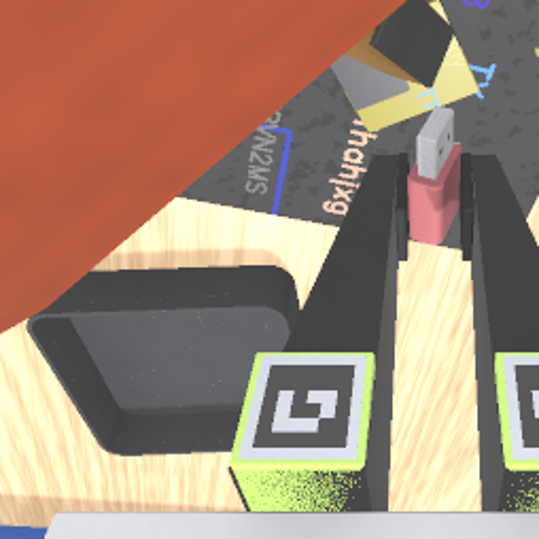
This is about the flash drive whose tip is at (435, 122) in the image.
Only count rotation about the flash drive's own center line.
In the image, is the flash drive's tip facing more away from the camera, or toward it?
toward

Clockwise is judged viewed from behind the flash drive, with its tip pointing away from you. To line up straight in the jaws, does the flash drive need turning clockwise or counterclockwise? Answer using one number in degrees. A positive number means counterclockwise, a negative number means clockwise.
-20
